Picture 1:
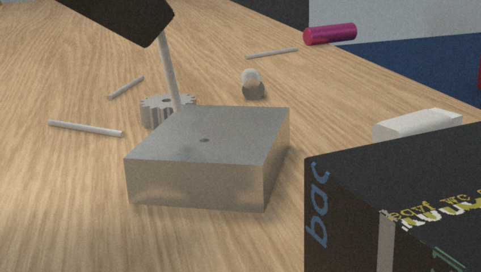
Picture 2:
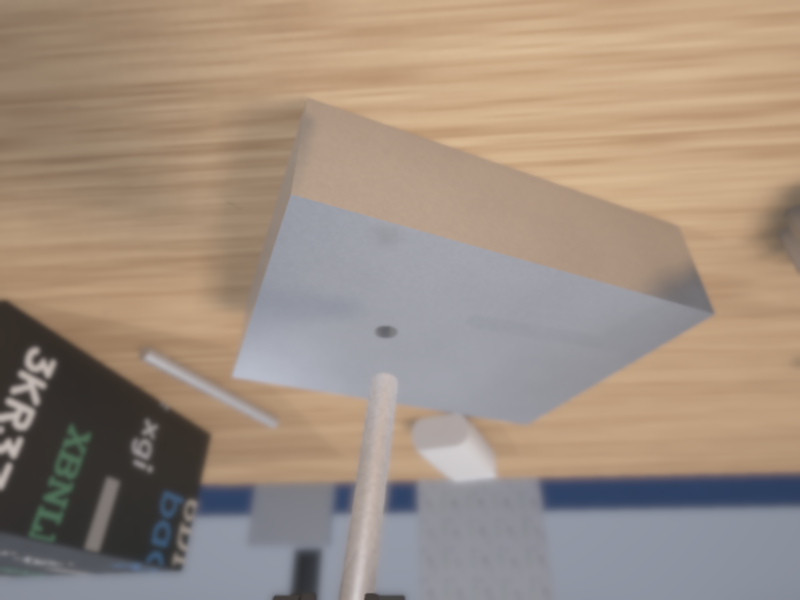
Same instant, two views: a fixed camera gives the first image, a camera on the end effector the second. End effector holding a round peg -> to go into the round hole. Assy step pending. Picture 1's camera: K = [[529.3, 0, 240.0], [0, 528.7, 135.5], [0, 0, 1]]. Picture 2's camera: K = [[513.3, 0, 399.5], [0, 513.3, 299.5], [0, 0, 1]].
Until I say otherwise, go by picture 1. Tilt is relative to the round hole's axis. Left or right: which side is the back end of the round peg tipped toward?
Left
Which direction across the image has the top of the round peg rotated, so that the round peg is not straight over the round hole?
Left
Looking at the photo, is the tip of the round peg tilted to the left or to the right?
To the right.
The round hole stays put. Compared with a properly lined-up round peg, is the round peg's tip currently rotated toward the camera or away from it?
The tip is rotated 6° away from the camera.
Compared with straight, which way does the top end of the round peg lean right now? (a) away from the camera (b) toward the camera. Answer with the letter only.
b
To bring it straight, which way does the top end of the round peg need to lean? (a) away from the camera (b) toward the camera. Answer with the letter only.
a
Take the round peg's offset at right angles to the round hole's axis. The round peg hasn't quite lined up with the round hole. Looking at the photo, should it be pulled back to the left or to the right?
It should be pulled back to the right.
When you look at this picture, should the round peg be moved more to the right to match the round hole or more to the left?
right
